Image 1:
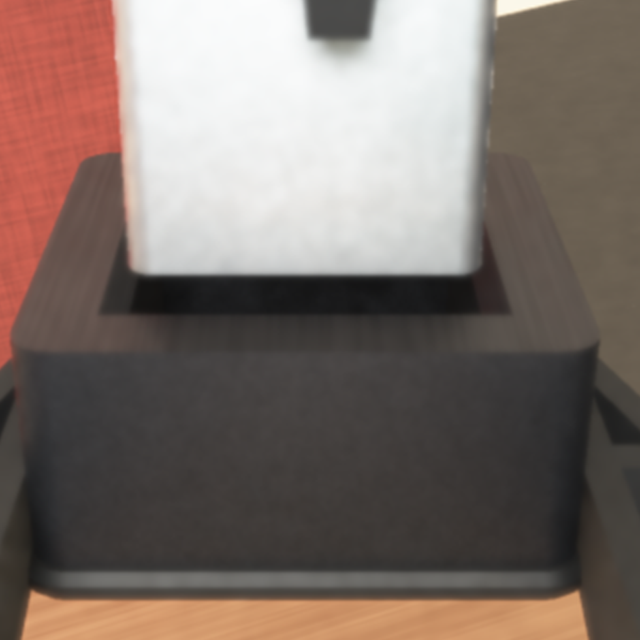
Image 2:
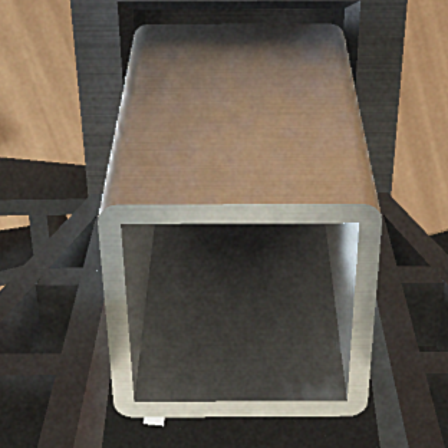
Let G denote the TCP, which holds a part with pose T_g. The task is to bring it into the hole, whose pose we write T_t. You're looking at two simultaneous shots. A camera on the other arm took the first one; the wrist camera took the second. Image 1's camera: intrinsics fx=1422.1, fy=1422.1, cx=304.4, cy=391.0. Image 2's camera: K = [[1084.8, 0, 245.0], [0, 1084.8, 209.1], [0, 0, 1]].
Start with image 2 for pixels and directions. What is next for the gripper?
It's lined up and straight, so guide it straight in.
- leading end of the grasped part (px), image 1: (304, 209)
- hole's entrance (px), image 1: (304, 236)
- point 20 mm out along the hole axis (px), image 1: (304, 23)
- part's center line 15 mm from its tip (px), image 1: (304, 49)
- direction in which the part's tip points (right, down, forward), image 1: [0.00, 0.88, 0.48]
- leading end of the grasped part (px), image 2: (239, 118)
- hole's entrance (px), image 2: (239, 109)
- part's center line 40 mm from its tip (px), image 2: (240, 277)
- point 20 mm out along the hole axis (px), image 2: (239, 177)
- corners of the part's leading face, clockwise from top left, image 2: (133, 24), (345, 23), (335, 202), (143, 203)
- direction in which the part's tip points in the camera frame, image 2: [-0.01, -0.54, 0.84]
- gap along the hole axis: 2.7 mm
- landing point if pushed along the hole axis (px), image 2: (239, 109)
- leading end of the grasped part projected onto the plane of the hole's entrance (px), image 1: (304, 236)
